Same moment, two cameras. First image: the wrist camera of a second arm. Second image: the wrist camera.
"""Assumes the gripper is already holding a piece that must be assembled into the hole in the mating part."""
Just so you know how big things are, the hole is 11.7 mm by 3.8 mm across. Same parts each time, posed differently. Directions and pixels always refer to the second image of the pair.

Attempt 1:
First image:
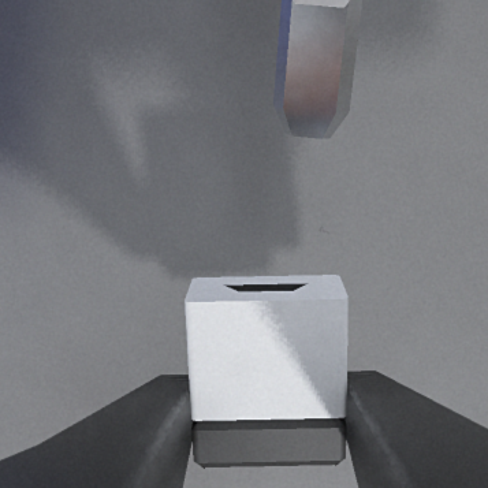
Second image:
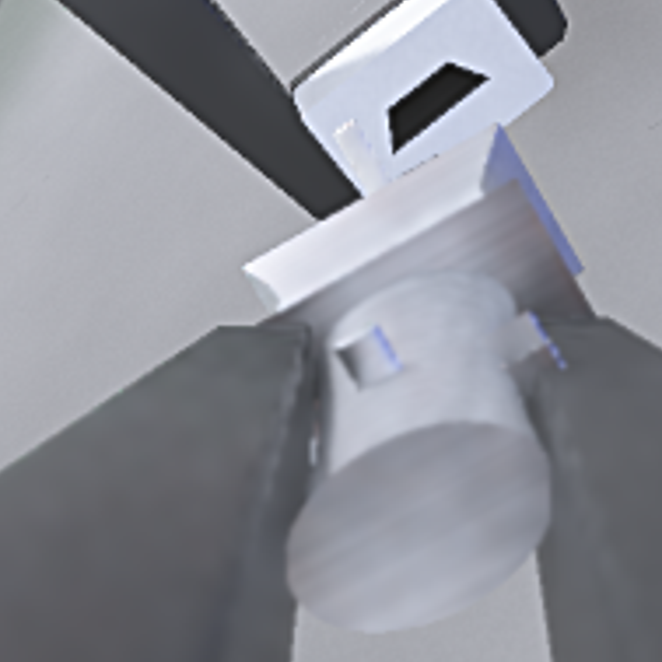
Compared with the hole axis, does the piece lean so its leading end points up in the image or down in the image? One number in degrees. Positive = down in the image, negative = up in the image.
0

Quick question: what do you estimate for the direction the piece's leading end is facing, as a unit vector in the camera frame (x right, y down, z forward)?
[0.00, -0.21, 0.98]

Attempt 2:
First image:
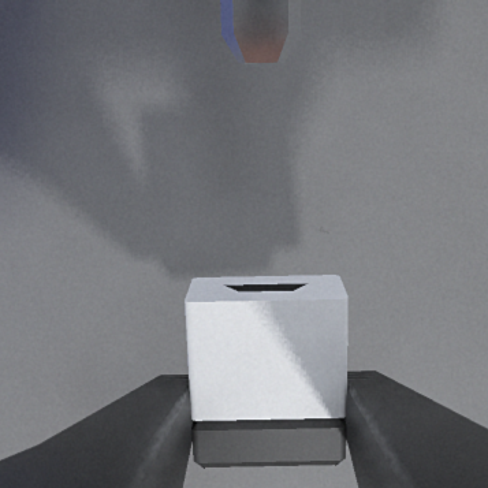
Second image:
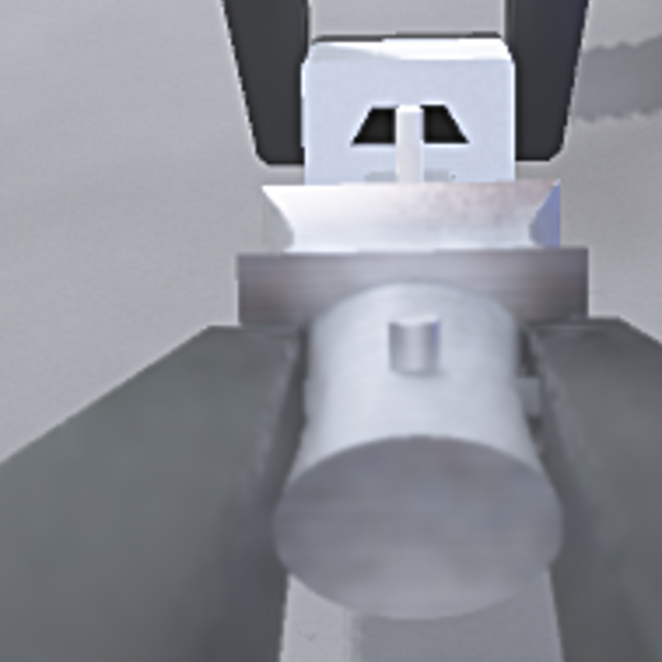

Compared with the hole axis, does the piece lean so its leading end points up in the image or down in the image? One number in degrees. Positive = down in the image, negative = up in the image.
0

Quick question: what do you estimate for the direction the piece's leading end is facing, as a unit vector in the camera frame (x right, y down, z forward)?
[0.00, -0.21, 0.98]

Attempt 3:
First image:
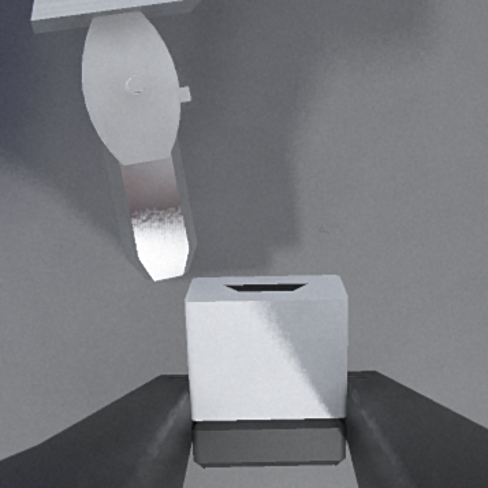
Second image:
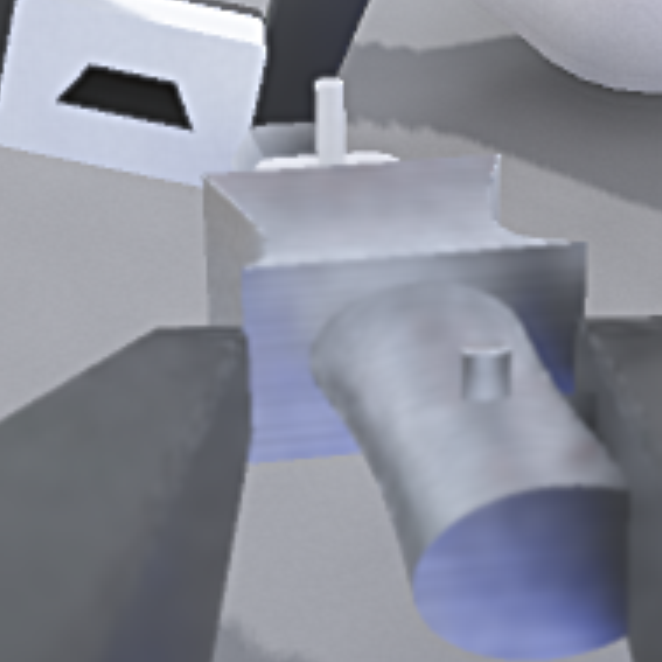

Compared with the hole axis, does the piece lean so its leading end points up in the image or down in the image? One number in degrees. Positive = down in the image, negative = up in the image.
-3

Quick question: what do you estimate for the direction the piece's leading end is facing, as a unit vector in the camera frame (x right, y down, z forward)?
[-0.20, -0.28, 0.94]

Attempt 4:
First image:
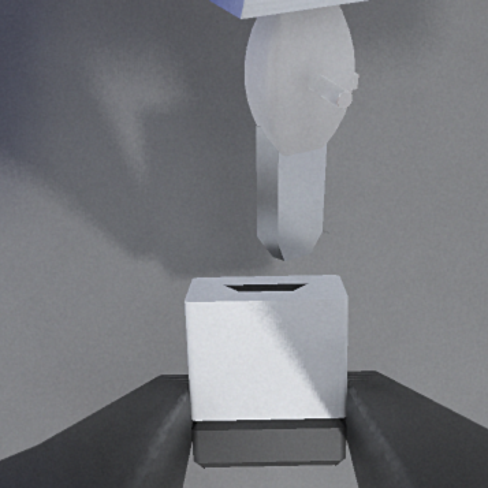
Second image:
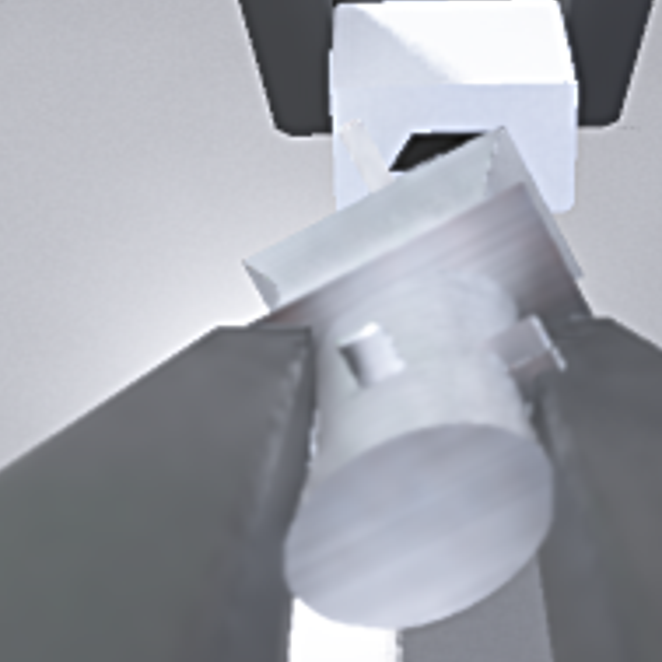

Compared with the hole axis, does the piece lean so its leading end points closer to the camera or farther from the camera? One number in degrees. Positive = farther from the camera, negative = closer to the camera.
20

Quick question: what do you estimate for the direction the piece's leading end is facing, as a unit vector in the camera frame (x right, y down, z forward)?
[0.00, -0.21, 0.98]

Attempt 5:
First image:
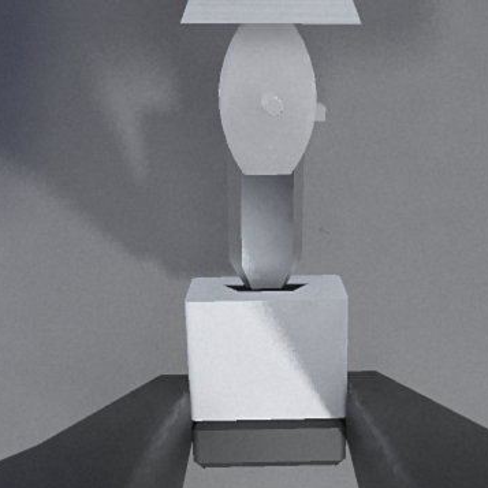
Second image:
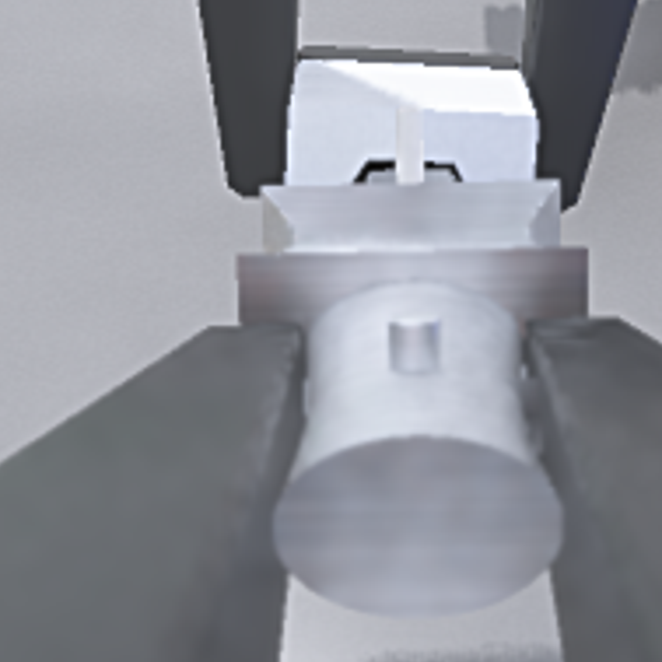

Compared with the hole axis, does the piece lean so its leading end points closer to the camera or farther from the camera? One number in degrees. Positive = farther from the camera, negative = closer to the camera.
5

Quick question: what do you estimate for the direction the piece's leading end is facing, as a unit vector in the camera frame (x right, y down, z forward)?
[0.00, -0.21, 0.98]

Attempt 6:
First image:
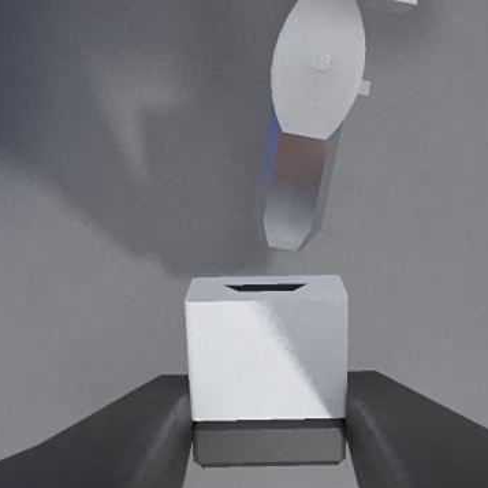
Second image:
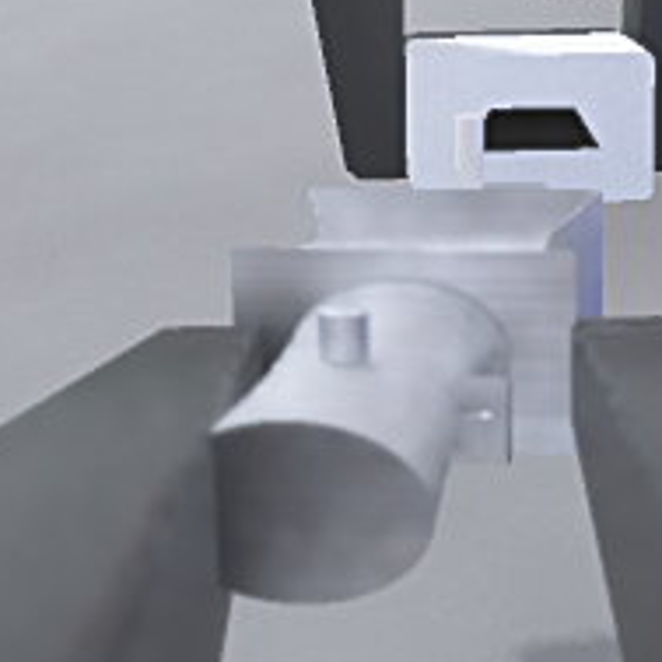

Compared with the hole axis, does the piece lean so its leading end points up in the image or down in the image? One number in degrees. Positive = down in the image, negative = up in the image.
0

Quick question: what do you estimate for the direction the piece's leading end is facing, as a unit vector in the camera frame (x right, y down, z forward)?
[0.17, -0.19, 0.97]
